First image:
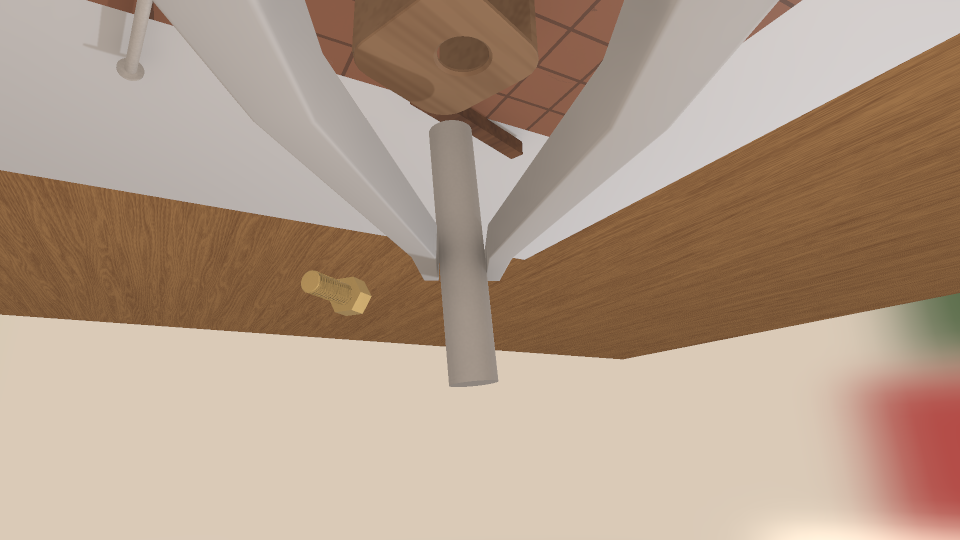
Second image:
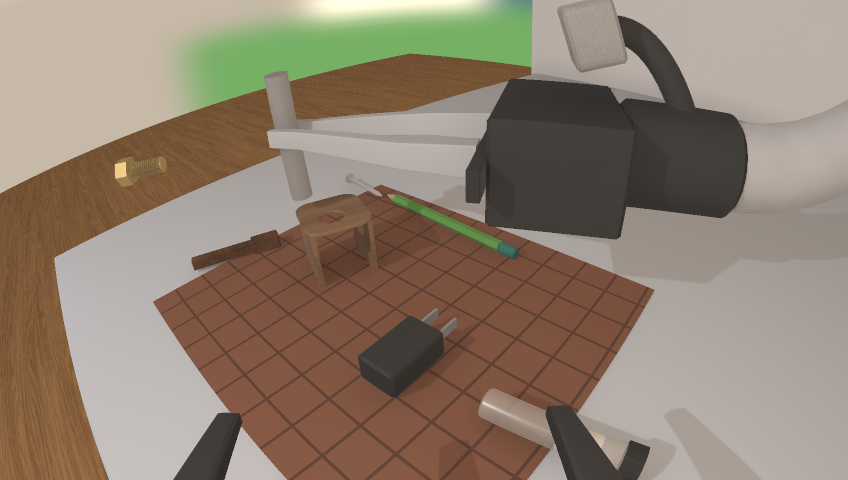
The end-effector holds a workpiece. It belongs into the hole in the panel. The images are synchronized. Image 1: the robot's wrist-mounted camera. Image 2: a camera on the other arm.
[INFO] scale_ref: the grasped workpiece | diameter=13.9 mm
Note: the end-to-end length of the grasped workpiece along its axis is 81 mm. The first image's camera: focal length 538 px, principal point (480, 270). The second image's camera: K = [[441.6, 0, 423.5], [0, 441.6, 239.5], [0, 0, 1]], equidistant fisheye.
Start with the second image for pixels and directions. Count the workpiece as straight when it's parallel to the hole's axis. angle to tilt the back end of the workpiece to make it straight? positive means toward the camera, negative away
-3.6°
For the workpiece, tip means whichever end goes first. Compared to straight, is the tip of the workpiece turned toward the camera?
No
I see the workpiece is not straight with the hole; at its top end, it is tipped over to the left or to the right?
It is tipped to the left.
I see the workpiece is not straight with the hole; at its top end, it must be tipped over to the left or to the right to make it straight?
It must be tipped to the right.
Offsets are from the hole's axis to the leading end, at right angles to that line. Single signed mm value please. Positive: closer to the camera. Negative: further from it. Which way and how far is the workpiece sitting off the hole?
-15.5
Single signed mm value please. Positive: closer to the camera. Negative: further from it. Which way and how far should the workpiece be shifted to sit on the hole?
15.5
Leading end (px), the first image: (450, 132)
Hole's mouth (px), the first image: (463, 57)
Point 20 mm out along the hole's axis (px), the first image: (464, 116)
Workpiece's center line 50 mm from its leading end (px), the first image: (463, 279)
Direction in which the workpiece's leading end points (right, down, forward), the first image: [-0.10, -0.95, 0.30]
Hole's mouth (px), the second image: (332, 216)
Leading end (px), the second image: (302, 195)
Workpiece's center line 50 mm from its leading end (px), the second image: (285, 123)
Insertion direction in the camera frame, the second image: [0.05, 0.85, 0.53]
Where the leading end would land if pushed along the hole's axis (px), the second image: (305, 210)
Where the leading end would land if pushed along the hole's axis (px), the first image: (450, 103)
